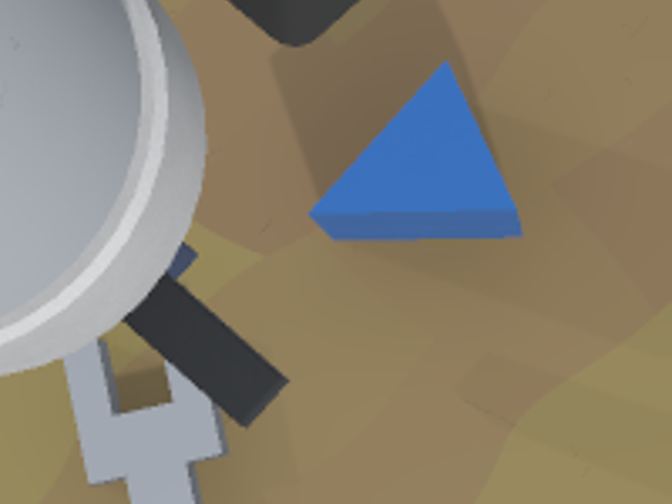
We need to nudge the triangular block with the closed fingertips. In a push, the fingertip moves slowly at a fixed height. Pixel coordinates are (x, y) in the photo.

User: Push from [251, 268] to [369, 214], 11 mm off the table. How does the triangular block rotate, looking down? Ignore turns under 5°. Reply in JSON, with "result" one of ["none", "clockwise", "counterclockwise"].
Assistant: {"result": "none"}
